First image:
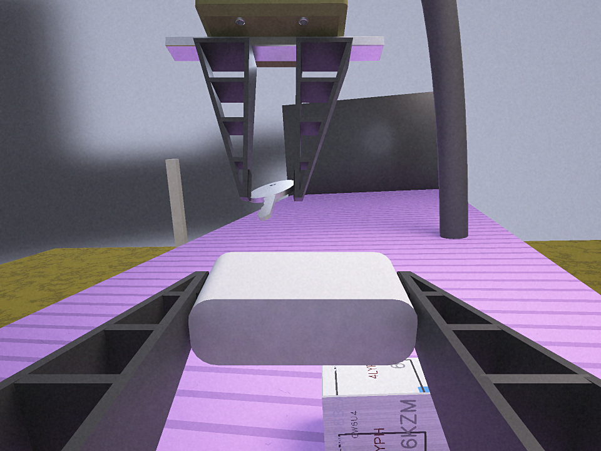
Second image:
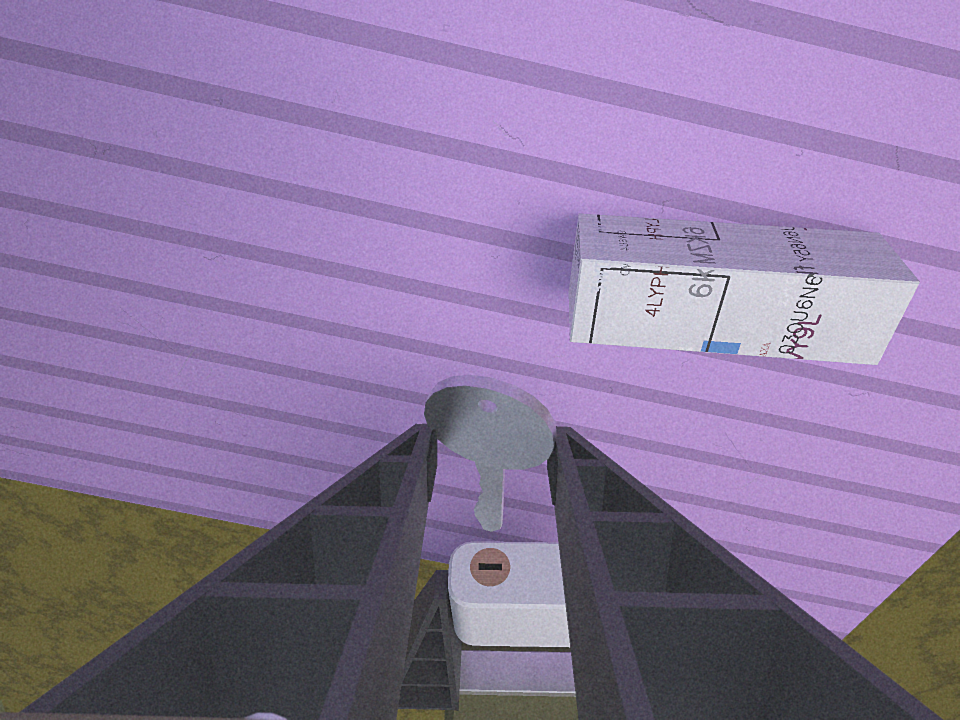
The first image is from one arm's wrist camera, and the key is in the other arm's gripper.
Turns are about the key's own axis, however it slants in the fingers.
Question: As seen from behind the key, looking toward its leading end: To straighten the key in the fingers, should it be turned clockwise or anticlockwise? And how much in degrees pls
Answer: Anticlockwise, 15 degrees
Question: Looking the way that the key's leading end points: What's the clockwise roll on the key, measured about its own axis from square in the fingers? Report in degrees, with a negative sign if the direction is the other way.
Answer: 15
